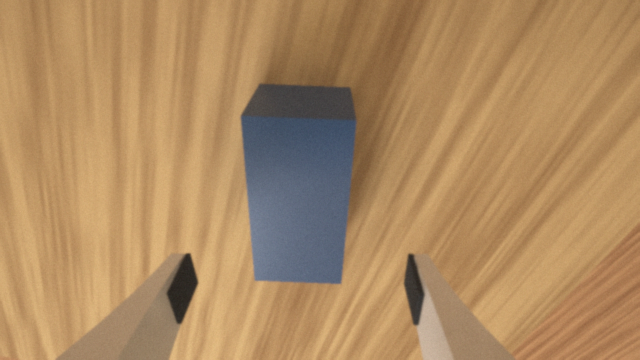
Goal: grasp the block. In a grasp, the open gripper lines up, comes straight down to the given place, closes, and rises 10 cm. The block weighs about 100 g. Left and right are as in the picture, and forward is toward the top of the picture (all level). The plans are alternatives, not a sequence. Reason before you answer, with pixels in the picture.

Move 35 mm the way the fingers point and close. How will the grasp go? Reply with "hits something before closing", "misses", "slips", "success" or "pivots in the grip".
Open fingertips: (222, 207) and (389, 206)
Their height above the table: 27 mm
Way in: clear.
The fingers overlap it by 10 mm from their tips.
Width at the pads: 38 mm
Once gripped, the pads press on it head-on.
Weight: about 100 g
Center of mass: (301, 186), 5 mm horizontally from the middle of where it's gripped
The pads can hold that.
Answer: success

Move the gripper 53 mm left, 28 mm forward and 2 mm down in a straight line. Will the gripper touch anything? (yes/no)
Path of the gripper's tip: (299, 268) to (121, 193)
Height above the table: 62 mm to 61 mm
Nothing is in the way.
Answer: no

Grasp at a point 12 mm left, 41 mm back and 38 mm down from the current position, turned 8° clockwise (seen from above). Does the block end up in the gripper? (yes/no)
Open fingertips: (210, 263) and (354, 279)
Their height above the table: 24 mm
Way in: clear.
The fingers overlap it by 13 mm from their tips.
They only catch its edge, so the first finger pushes it aside.
Answer: no

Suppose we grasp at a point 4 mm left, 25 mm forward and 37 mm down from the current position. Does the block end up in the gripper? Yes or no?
Open fingertips: (204, 149) and (385, 148)
Their height above the table: 25 mm
Way in: clear.
The fingers overlap it by 12 mm from their tips.
Width at the pads: 38 mm
Once gripped, the pads press on it head-on.
Weight: about 100 g
Center of mass: (301, 186), 21 mm horizontally from the middle of where it's gripped
The pads can hold that.
Answer: Yes

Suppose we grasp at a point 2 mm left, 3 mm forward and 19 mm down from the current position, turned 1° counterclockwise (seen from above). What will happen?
Open fingertips: (206, 227) and (392, 223)
Their height above the table: 43 mm
Way in: clear.
Between the pads: nothing. They close 6 mm short of it.
Answer: The fingers miss it, and close on air.
